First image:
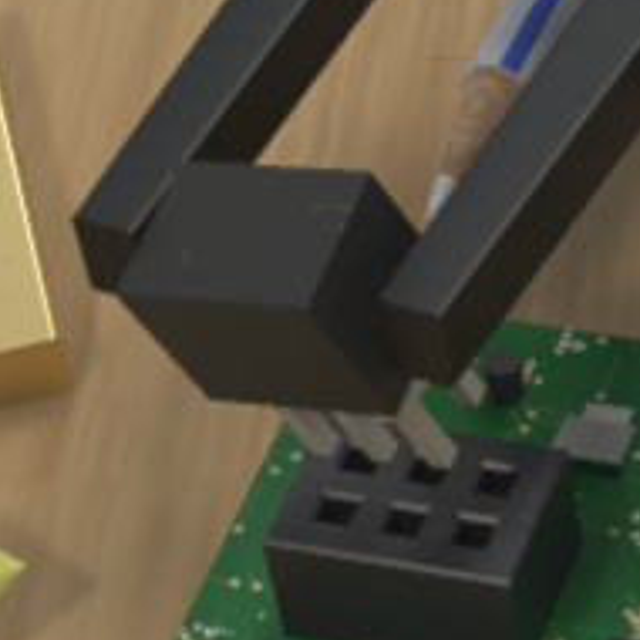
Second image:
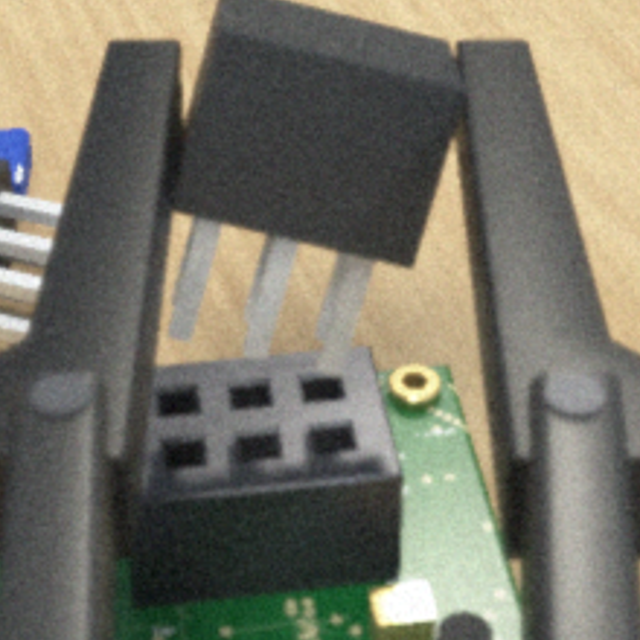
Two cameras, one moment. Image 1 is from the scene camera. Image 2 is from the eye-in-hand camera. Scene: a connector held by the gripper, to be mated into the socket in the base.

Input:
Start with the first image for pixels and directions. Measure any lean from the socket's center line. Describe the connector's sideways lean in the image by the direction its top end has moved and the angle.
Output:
Left, 21°
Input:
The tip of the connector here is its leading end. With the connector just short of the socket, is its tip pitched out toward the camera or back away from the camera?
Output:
Back away from the camera
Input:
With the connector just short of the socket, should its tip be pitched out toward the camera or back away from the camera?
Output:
Out toward the camera
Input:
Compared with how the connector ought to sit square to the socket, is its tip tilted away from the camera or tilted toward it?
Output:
Away from the camera
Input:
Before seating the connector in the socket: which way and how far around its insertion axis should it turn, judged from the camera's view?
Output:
counterclockwise 8°
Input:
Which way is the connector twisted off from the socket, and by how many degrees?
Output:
Clockwise, 8°
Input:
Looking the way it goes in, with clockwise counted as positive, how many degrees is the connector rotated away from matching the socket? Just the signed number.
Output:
+8
